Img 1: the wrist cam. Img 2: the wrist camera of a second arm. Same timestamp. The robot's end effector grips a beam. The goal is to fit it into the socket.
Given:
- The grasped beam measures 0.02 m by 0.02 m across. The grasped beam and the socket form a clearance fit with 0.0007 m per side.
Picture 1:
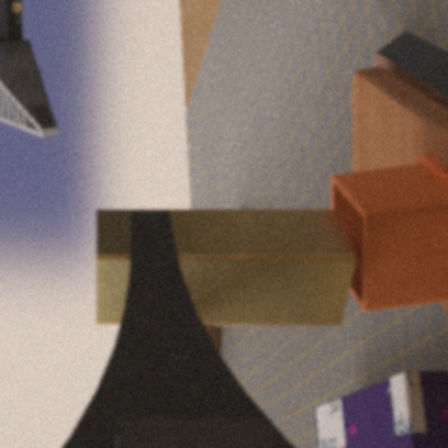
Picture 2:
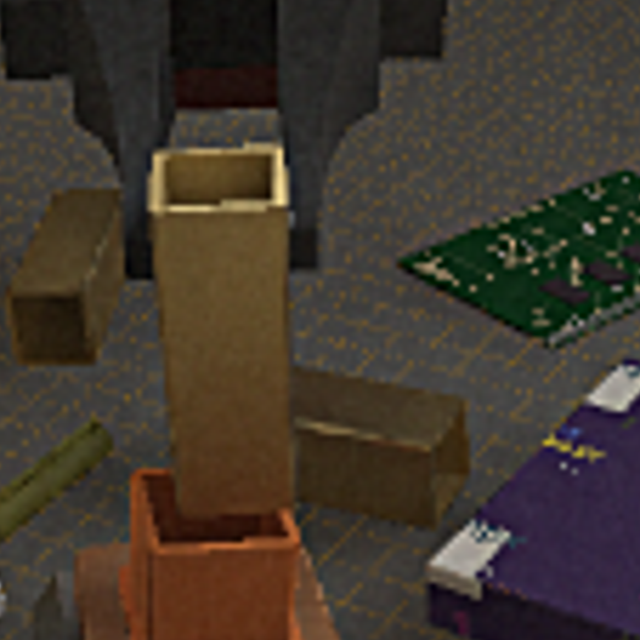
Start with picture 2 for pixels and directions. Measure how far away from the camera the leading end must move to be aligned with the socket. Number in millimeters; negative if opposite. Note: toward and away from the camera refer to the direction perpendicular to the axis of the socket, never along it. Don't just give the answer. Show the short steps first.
Picture 2: leading end at (237, 477), socket at (213, 505)
Picture 1: leading end at (338, 266), socket at (347, 241)
Let g be the gap along the axis, d the offset away from picture 2's camera, and s the offset to the right in picture 2
s ≈ 3.6 mm
In picture 2 it looks 4.9 mm out along the axis: 0.83 g + 0.55 d = 4.9
In picture 1 it looks 2.9 mm out along the axis: 0.96 g - 0.21 d + 0.17 s = 2.9
Solving: g = 3.3 mm, d = 4.0 mm
Final answer: -4.0

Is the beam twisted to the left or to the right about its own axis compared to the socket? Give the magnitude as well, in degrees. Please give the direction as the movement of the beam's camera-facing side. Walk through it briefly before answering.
Across its leading end, its midline runs from (177, 480) to (296, 473)
Matched to the socket, that would run from (178, 486) to (295, 467)
So it's rolled about 10° to the left
Final answer: 10 deg left

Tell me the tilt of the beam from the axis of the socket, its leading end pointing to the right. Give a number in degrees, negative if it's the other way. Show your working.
Leading end at (237, 477)
50 mm back along its center line: (219, 210)
If it were straight, that would be at (257, 199)
The difference has a component of 36.7 px to the left
At about 6.6 px/mm, that's 36.7 / 6.6 = 5.6 mm
Its back end leans asin(5.6 / 50) = 6° that way, so its leading end points to the right
Final answer: 6

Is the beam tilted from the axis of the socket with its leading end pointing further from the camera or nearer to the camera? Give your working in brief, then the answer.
If it were straight, the beam would be seen about 57° from end-on
It's seen about 53° from end-on
Its back end leans 57 - 53 = 4° nearer to the camera, so its leading end points further from the camera
Final answer: further

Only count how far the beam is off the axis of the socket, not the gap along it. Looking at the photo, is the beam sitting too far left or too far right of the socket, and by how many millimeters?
Too far right, 3.6 mm

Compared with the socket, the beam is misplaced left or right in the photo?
Right

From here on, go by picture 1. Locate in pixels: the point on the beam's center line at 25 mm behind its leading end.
(228, 266)

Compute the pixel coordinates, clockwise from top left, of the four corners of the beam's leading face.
(335, 206), (356, 257), (341, 328), (322, 275)

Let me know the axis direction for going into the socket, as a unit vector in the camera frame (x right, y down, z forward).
[0.99, -0.14, -0.03]

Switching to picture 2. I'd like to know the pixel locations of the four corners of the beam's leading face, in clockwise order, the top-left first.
(178, 444), (294, 438), (299, 511), (176, 518)

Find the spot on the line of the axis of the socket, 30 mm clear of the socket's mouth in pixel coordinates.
(223, 345)

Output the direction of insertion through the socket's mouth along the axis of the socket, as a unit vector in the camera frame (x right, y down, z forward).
[-0.12, 0.83, 0.55]

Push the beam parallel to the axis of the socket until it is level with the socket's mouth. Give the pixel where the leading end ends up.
(236, 493)

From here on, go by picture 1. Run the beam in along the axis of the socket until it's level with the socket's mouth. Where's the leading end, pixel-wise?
(352, 264)
